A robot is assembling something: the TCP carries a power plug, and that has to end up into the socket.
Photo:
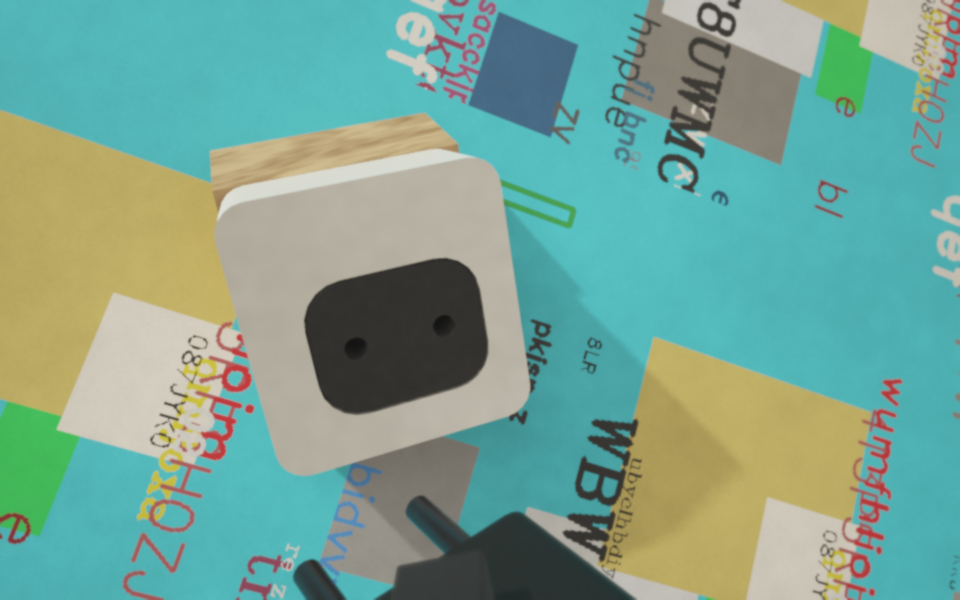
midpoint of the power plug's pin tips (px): (363, 537)
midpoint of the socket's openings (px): (401, 337)
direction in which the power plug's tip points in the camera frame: [-0.58, -0.24, 0.78]
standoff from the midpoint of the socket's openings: 43.0 mm
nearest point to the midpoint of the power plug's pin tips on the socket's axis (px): (458, 424)
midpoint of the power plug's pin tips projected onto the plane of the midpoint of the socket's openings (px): (331, 419)

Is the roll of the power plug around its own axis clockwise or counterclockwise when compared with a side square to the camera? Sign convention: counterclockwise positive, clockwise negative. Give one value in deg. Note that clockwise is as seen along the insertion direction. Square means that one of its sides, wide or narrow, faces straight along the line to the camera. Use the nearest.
-19.0

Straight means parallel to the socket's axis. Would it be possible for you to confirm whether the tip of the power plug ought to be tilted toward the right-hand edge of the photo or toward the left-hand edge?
It ought to be tilted toward the right-hand edge.

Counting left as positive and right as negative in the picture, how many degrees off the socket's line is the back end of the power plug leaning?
-16.2°

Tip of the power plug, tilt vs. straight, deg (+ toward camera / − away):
6.6°

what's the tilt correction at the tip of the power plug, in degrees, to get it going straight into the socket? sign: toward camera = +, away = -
-6.6°

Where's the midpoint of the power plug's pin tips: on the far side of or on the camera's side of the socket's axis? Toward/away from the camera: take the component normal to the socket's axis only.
far side

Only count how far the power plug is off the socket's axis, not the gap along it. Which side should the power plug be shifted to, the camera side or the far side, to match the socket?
The camera side, 10.8 mm.

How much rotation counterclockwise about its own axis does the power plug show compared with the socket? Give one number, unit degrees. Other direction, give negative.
2.4

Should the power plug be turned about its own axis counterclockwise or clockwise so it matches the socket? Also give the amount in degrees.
2.4° clockwise
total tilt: 17.5°
